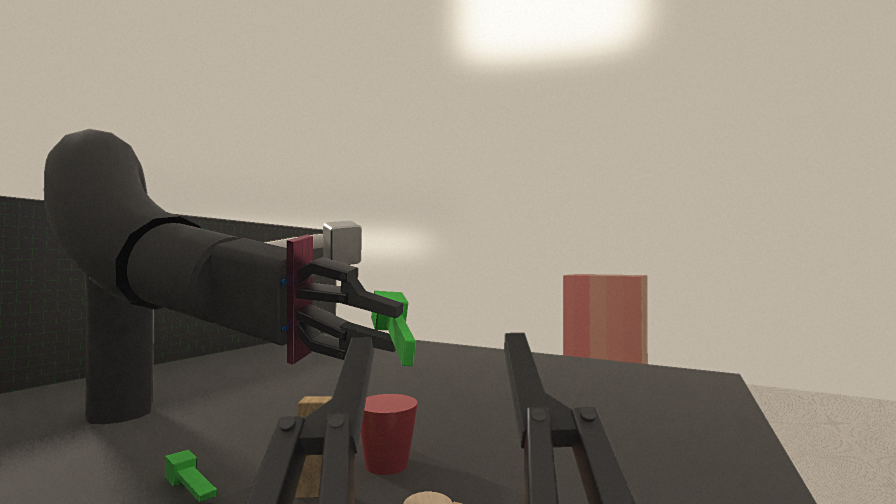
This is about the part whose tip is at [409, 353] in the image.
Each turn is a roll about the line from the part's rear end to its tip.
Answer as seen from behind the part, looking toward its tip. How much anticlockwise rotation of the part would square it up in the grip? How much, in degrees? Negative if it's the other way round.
-4
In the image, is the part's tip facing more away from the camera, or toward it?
toward
